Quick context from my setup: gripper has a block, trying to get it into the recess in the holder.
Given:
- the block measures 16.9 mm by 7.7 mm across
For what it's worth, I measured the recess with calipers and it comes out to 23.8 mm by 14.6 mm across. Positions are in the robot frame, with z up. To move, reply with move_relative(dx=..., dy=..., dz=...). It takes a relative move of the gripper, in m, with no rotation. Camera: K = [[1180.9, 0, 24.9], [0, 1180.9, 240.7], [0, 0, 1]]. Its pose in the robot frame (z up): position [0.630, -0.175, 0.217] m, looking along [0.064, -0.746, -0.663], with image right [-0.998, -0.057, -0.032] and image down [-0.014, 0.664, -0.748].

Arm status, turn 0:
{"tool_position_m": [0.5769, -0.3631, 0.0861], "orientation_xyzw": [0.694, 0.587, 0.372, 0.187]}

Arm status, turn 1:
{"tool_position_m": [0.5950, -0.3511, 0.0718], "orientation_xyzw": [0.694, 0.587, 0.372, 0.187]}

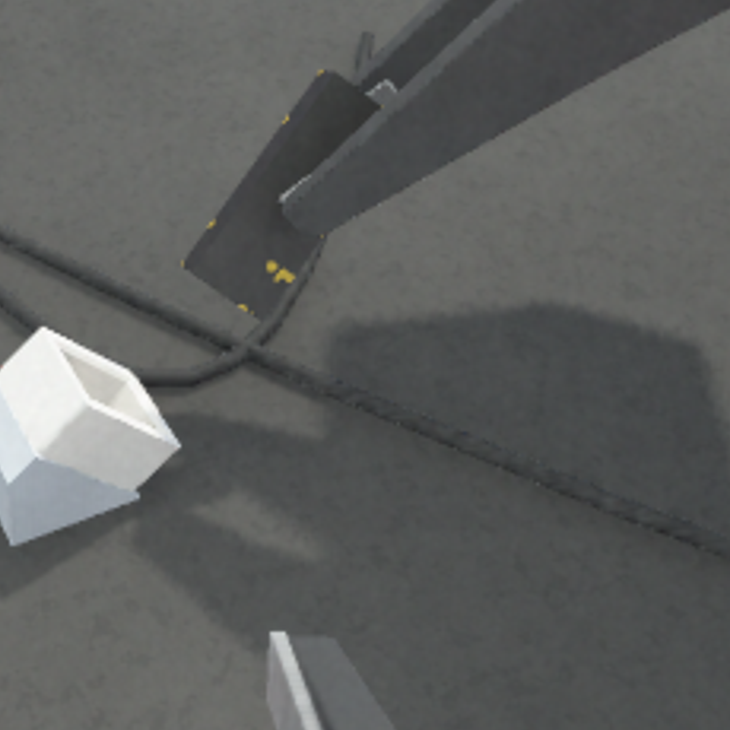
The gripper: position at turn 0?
[0.5769, -0.3631, 0.0861]
